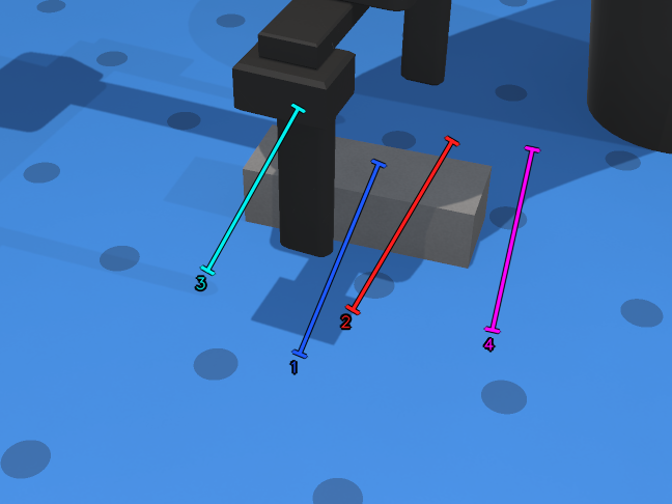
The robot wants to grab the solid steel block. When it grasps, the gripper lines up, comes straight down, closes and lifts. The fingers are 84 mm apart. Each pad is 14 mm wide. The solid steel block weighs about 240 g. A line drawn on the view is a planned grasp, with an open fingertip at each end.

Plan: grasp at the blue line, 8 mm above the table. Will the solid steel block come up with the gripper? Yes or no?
Yes
